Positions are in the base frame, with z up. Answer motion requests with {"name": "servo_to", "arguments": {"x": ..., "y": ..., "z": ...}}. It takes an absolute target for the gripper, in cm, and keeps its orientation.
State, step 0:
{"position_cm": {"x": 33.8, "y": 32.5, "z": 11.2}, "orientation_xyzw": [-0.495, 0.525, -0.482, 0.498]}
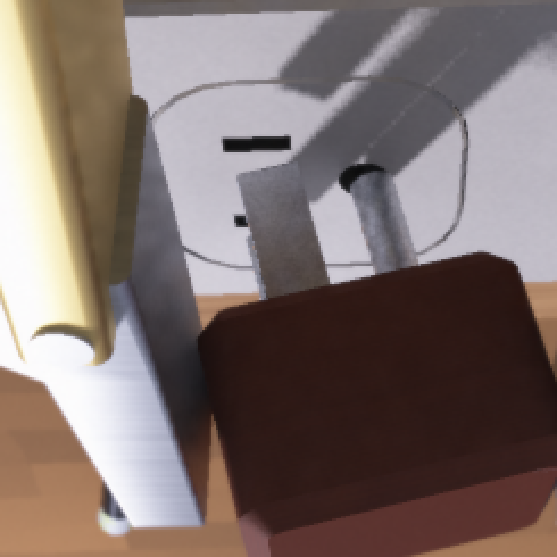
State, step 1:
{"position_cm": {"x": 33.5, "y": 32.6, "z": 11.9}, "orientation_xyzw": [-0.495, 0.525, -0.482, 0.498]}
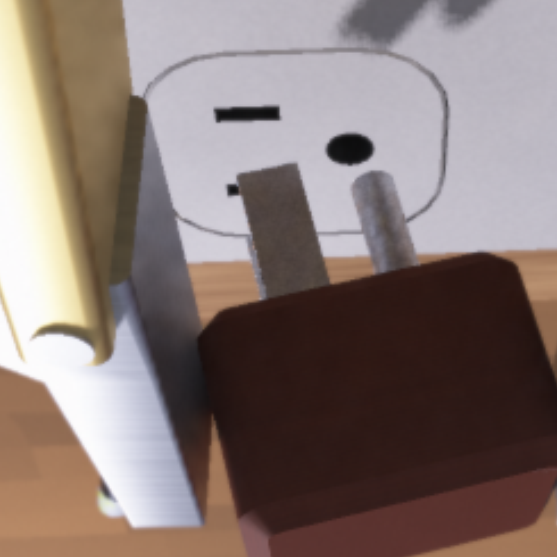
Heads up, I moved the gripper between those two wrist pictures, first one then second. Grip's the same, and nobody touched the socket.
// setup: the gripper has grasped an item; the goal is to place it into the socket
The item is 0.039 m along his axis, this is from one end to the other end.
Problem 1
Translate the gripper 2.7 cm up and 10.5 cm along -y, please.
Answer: {"name": "servo_to", "arguments": {"x": 33.5, "y": 22.1, "z": 14.6}}
